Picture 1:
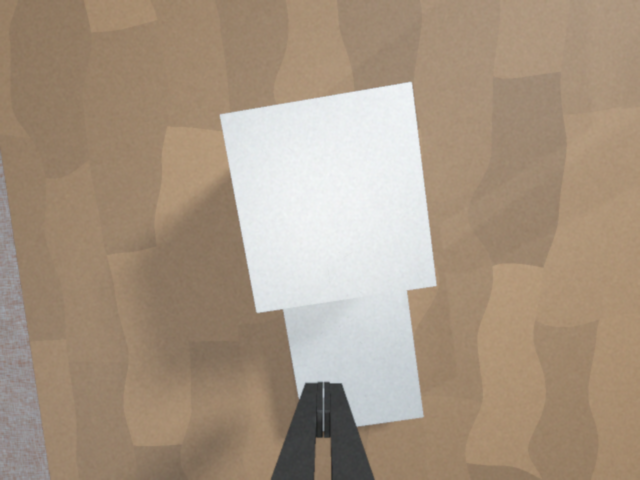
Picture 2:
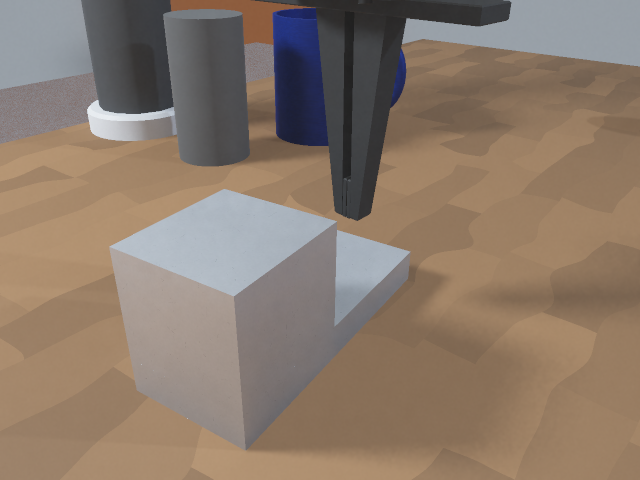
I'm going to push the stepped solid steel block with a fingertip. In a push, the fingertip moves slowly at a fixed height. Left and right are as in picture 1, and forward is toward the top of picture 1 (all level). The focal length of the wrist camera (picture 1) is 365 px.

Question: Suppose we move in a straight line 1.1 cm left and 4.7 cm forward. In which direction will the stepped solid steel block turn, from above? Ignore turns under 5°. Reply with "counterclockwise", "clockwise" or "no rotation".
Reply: clockwise

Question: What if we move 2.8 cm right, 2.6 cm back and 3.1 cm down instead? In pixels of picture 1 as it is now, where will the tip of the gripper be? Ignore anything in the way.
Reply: (386, 412)

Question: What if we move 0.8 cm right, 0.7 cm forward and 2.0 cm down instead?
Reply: (343, 350)

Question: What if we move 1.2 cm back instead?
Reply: (323, 424)
